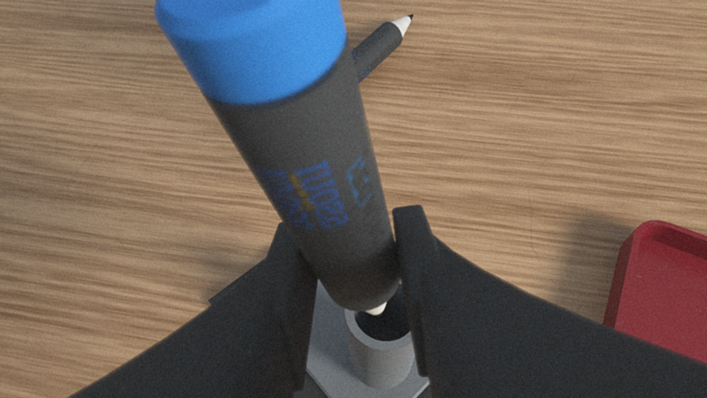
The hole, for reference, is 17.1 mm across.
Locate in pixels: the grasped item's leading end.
[378, 313]
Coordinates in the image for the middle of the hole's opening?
[385, 309]
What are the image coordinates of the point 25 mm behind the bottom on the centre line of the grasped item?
[361, 272]
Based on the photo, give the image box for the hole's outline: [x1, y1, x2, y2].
[353, 279, 417, 341]
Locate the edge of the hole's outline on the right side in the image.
[417, 312]
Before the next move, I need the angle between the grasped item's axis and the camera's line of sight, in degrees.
20
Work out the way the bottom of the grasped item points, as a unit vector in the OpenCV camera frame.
[0.18, 0.55, 0.82]
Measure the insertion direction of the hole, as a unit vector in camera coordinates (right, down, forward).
[0.02, 0.59, 0.81]
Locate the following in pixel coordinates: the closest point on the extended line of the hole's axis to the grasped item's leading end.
[386, 298]
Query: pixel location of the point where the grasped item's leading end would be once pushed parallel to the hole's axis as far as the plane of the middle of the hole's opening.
[377, 323]
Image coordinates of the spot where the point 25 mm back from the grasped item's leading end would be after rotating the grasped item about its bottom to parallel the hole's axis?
[381, 267]
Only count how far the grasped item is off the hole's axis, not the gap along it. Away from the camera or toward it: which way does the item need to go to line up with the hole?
away
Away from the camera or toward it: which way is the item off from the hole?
toward
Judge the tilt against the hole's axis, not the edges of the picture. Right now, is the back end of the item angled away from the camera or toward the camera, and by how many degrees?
Toward the camera, 3 degrees
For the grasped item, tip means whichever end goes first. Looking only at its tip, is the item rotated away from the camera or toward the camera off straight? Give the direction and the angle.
Away from the camera, 3°
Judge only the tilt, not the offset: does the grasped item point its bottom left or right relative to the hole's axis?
right
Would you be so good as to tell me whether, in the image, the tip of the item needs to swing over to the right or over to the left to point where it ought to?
It needs to swing 9° over to the left.
